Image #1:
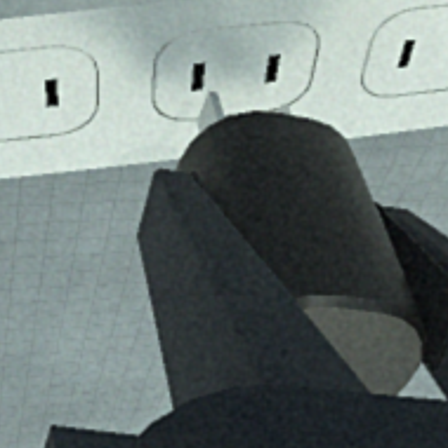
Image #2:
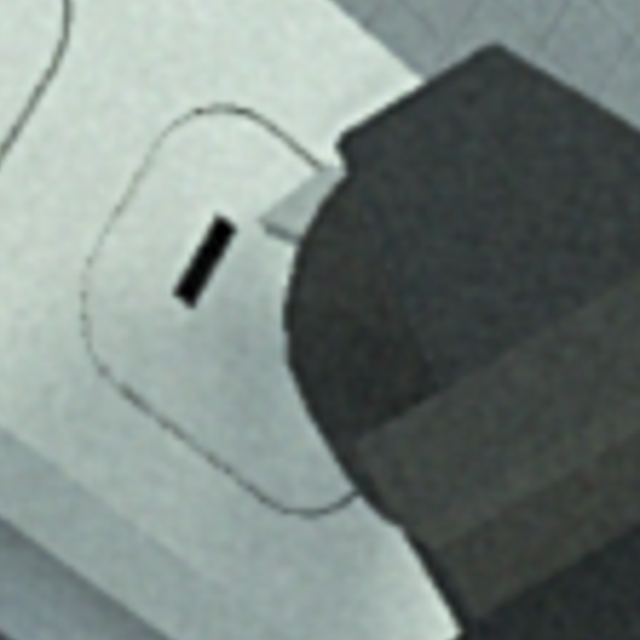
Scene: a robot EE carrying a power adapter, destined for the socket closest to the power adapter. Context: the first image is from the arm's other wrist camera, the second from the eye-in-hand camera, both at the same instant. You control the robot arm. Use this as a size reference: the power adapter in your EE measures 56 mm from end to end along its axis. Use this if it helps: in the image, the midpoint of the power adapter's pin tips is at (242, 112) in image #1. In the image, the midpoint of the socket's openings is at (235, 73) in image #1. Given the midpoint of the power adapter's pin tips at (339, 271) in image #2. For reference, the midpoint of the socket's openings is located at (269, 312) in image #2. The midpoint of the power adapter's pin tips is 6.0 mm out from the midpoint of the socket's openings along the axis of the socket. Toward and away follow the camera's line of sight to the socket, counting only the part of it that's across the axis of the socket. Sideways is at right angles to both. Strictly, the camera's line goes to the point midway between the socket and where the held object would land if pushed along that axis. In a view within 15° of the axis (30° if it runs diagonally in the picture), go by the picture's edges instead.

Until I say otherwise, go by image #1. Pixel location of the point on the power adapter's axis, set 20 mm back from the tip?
(267, 190)
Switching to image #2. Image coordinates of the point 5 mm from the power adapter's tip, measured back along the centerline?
(375, 285)
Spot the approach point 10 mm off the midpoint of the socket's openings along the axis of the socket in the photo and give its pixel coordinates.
(354, 306)
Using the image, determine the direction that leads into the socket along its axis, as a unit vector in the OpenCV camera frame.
[-0.38, 0.13, 0.92]
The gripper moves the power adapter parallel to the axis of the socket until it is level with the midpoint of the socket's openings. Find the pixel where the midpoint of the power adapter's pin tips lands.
(288, 275)
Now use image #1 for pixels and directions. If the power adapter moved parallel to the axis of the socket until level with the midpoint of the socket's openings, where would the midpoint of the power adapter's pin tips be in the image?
(234, 85)
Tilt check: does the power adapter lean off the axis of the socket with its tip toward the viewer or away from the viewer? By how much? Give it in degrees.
Away, 15 degrees
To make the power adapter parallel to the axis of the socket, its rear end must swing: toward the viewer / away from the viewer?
Away
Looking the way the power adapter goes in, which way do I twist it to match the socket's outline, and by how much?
Counterclockwise, 17°
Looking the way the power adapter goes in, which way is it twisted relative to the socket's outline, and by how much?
Clockwise, 17°
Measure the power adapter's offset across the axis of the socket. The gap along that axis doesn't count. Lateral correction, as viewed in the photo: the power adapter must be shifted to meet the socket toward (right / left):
Right
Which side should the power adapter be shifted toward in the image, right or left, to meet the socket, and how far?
Right, 1 mm
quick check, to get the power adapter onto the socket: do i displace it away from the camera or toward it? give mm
toward the camera, 3 mm
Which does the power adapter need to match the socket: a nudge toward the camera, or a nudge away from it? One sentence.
It needs a nudge toward the camera.
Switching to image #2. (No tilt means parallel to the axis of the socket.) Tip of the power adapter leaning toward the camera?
No
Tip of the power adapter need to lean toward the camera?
Yes
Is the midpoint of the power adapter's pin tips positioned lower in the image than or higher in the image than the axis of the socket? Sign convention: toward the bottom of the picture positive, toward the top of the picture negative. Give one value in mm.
-2
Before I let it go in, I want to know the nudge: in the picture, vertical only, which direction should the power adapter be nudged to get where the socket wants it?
Down
